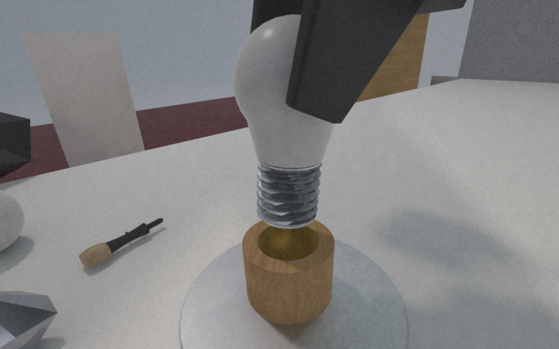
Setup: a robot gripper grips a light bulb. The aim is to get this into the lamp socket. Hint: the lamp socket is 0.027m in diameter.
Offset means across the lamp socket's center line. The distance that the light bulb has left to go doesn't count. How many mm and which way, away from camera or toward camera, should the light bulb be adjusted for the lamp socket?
1 mm toward the camera.

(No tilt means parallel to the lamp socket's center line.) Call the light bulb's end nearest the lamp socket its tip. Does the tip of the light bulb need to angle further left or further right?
Further right

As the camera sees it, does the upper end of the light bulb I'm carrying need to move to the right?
No

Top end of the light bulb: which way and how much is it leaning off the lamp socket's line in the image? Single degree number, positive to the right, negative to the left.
3.6°
